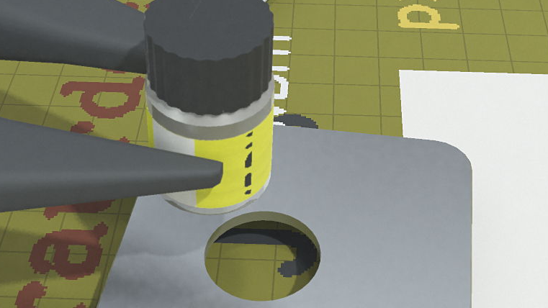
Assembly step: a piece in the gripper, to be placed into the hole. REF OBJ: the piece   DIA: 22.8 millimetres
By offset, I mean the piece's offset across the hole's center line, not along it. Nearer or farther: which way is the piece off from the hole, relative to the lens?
Nearer
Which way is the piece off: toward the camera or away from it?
Toward the camera, 1.1 mm.
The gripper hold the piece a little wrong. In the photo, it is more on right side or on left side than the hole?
Left side
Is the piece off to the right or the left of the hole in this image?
The left
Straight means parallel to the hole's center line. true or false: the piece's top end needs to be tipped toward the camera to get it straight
false
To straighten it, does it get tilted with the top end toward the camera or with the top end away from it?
Top away
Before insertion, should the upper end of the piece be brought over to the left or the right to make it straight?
left
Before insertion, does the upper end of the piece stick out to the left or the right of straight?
right
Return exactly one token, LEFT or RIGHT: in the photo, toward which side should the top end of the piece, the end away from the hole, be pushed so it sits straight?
LEFT
